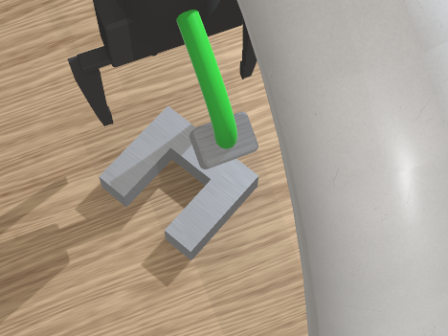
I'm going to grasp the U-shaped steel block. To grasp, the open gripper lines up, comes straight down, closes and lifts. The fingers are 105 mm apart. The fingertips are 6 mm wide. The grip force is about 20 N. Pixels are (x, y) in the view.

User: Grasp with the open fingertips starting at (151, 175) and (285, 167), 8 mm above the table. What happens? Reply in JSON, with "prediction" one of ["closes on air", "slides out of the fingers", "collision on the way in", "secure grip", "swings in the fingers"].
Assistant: {"prediction": "collision on the way in"}
